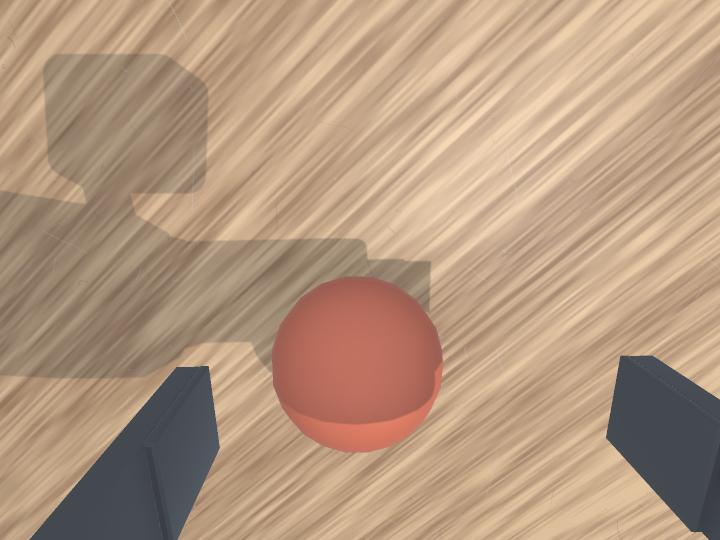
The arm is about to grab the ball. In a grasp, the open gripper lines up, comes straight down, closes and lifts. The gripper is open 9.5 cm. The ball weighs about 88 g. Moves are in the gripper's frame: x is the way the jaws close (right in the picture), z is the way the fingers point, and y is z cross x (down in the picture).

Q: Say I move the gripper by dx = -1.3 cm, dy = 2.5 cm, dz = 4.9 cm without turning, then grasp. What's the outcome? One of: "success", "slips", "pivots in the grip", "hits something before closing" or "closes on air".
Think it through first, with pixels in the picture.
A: Open fingertips: [231, 386] and [483, 380]
Their height above the table: 4.0 cm
Way in: clear.
The fingers overlap it by 2.6 cm from their tips.
Width at the pads: 6.2 cm
Once gripped, the pads press on it about 10° from head-on.
Weight: about 88 g
Center of mass: [357, 360], 0.6 cm horizontally from the middle of where it's gripped
The pads can hold that.
Answer: success

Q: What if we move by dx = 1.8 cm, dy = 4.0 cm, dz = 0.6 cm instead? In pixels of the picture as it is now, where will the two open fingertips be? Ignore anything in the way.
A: [301, 517] and [638, 507]

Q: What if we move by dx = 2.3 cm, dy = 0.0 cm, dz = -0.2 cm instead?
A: [310, 410] and [713, 399]

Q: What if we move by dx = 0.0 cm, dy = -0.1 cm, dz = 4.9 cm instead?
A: [260, 321] and [526, 315]

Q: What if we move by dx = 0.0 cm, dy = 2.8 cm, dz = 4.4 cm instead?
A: [266, 400] and [524, 394]
